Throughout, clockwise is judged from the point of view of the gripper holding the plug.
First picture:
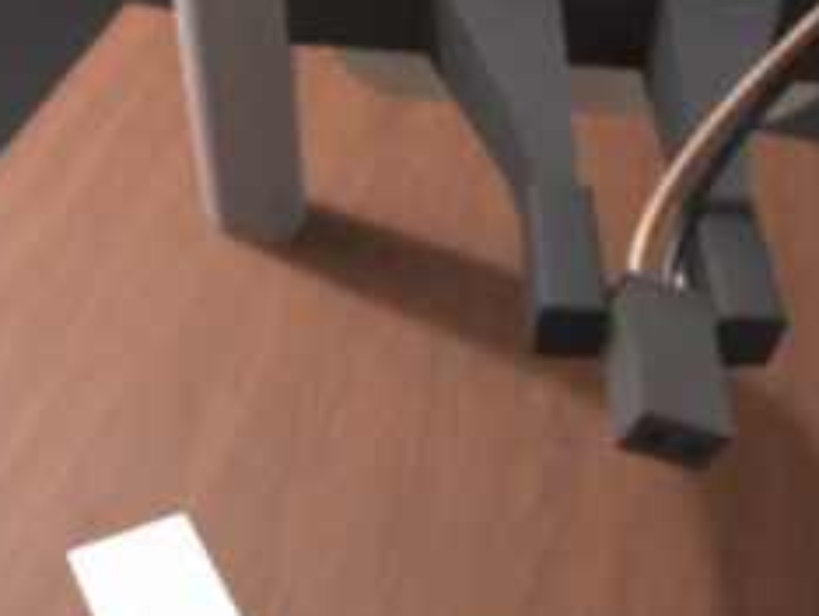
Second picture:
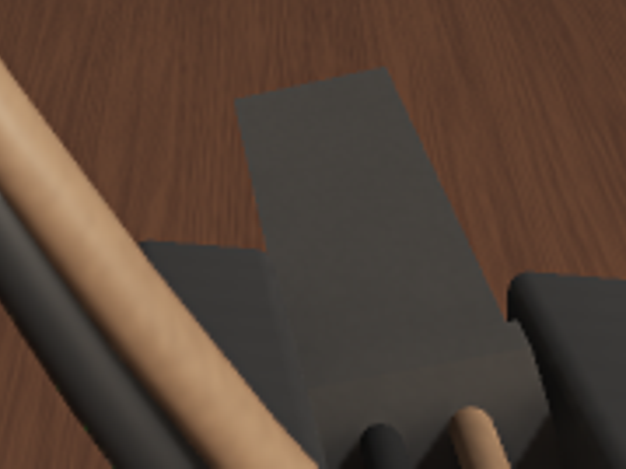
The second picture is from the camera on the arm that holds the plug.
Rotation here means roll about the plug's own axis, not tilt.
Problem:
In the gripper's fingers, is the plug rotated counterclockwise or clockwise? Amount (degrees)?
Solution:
17 degrees counterclockwise

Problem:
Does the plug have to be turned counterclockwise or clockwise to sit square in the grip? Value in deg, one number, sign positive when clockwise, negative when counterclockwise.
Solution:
17

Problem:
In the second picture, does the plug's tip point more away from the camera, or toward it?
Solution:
away
